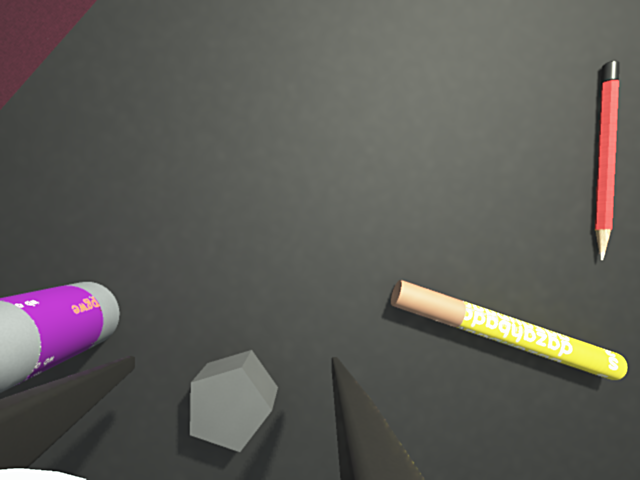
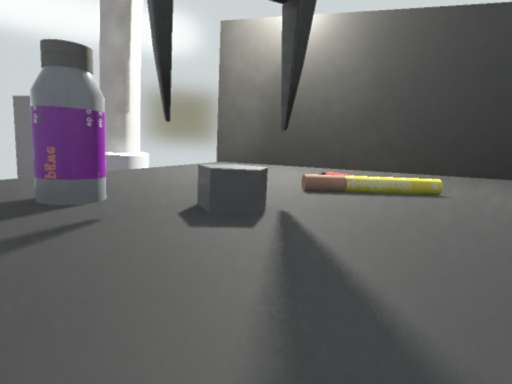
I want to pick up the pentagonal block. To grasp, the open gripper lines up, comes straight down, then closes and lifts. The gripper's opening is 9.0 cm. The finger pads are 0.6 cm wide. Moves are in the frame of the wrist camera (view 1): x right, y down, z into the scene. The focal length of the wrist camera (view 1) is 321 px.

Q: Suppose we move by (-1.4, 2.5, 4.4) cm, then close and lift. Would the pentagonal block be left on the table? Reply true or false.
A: false
